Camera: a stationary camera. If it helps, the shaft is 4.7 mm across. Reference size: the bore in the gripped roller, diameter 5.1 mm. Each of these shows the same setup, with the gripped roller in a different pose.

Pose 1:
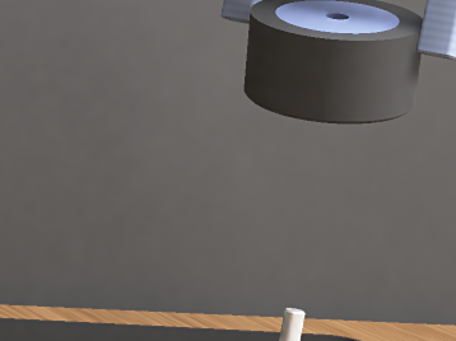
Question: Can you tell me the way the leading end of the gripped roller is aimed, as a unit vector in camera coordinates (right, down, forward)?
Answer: [-0.05, 0.90, 0.43]
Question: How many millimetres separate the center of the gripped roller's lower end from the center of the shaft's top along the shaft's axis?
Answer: 49 mm

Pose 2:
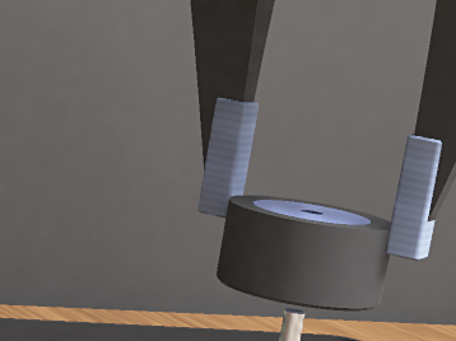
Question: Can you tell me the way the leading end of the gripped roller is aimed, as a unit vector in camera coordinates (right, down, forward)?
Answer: [-0.15, 0.96, 0.22]
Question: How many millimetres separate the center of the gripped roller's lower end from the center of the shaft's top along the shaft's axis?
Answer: 4 mm

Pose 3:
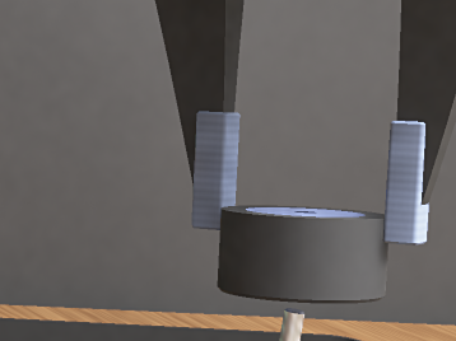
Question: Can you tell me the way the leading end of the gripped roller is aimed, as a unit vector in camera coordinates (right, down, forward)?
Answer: [-0.04, 0.99, 0.15]
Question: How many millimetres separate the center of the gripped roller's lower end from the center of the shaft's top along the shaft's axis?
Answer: 5 mm
